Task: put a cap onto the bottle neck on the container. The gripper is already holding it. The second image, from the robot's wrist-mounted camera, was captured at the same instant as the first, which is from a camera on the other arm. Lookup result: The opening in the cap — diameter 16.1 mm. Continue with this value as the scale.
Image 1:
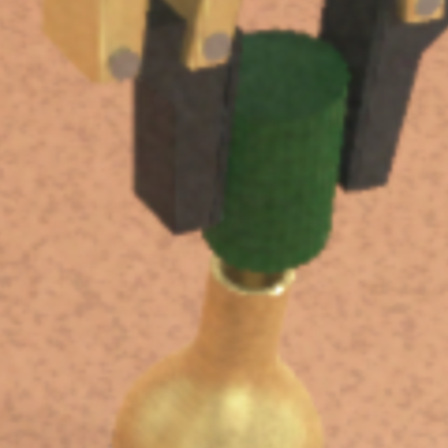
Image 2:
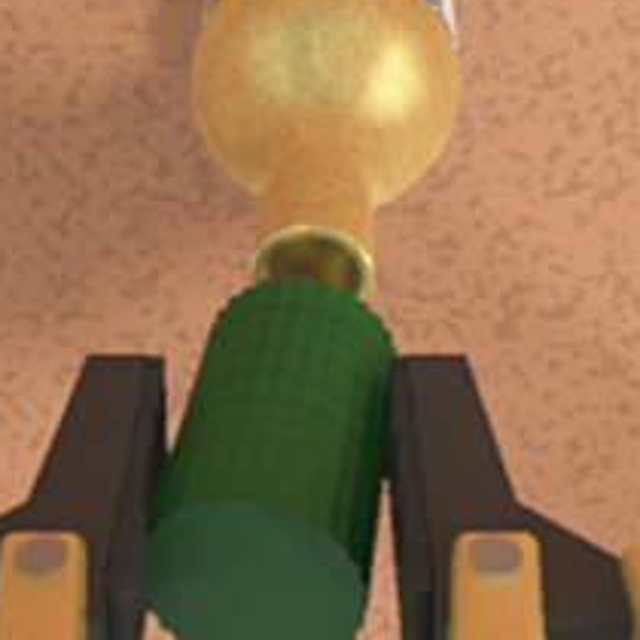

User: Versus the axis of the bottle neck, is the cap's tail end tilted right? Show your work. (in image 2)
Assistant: Leading end at [303, 355]
30 mm back along its center line: [253, 575]
If it were straight, that would be at [287, 580]
The difference has a component of 33.9 px left
At about 10.74 px/mm, that's 33.9 / 10.74 = 3.2 mm
Its tail end leans asin(3.2 / 30) = 6° that way, so its leading end points right
Answer: no

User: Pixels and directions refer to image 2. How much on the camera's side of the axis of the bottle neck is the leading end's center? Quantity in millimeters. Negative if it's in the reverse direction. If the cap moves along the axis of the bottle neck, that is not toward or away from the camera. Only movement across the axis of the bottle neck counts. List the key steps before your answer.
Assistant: Image 2: leading end at [303, 355], bottle neck at [312, 277]
Image 1: leading end at [265, 227], bottle neck at [252, 264]
Let g be the gap along the axis, d the offset away from image 2's camera, and s the offset to the right in image 2
s ≈ -0.4 mm
In image 2 it looks 8.6 mm out along the axis: 0.62 g + 0.78 d = 8.6
In image 1 it looks 6.4 mm out along the axis: 0.75 g - 0.55 d + 0.36 s = 6.4
Solving: g = 10.6 mm, d = 2.6 mm
Answer: -2.6

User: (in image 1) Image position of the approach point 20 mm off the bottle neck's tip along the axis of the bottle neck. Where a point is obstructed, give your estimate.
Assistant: [270, 172]

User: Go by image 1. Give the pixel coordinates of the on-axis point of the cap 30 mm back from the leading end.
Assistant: [276, 82]

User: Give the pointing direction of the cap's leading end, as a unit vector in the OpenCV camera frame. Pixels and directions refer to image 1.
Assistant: [0.04, 0.56, 0.83]

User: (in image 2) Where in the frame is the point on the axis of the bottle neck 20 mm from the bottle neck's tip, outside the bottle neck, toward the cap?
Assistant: [304, 399]

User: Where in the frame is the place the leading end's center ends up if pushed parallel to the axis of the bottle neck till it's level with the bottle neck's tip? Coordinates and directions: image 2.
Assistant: [307, 294]

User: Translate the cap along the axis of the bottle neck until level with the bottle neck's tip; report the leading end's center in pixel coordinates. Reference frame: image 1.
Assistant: [256, 274]

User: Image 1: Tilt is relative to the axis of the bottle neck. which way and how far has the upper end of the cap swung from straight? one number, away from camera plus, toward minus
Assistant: -3°

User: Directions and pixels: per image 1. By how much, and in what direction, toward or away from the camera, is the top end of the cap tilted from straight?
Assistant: 3° toward the camera

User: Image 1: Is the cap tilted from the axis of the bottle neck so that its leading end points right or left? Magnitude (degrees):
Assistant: right, 5 degrees

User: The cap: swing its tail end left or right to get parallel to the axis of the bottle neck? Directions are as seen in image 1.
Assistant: right
